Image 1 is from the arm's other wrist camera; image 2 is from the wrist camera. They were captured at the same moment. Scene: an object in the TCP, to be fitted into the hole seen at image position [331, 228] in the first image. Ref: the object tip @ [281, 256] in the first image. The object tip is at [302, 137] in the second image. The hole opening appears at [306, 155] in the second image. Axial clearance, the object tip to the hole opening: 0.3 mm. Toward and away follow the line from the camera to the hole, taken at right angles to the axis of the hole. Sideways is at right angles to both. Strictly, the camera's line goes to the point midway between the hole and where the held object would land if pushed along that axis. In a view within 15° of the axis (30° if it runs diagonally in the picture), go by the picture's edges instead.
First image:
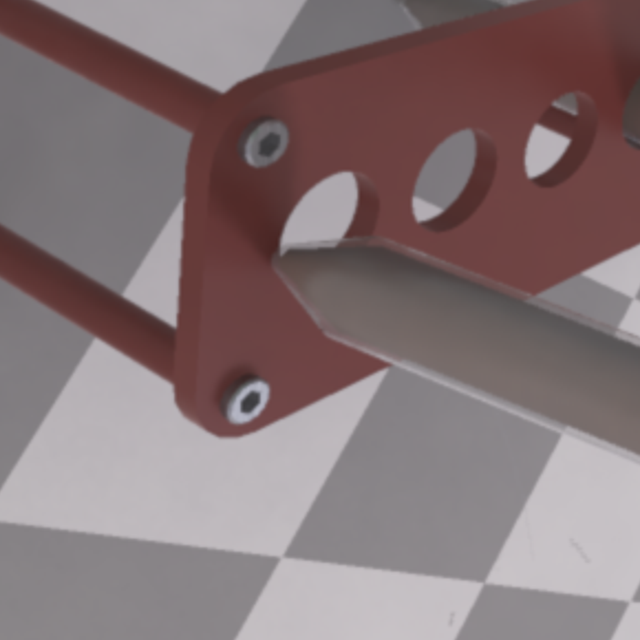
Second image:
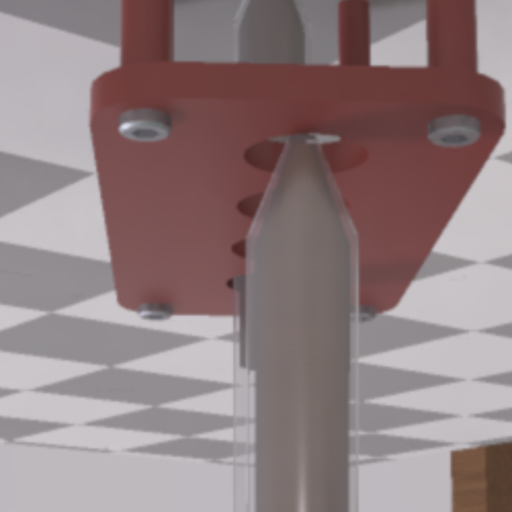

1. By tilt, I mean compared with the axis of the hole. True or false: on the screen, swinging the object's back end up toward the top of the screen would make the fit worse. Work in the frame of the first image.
True

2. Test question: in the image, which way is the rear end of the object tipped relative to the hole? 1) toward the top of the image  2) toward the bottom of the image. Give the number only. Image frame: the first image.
1

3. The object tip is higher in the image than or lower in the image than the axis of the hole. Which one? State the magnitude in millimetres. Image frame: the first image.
4.9 mm lower

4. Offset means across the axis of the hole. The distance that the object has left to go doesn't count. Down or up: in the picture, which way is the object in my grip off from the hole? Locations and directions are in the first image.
down

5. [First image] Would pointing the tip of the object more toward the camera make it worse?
Yes

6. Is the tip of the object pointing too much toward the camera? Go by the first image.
Yes

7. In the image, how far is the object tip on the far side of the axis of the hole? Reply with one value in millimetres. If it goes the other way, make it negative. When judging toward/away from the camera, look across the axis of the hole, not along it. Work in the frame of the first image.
-4.5

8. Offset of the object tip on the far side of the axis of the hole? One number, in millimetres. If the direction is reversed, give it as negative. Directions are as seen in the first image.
-4.5
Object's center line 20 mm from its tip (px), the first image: [436, 318]
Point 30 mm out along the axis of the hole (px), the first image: [535, 335]
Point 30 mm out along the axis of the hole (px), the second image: [308, 441]
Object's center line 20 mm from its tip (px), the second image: [302, 337]
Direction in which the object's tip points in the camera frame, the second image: [0.00, -1.00, 0.02]
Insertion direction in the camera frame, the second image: [-0.01, -0.99, 0.17]
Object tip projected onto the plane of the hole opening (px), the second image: [302, 133]
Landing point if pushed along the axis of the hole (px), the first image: [278, 255]

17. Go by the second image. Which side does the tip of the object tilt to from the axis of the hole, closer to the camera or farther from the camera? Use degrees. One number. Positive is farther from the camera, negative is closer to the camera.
-8
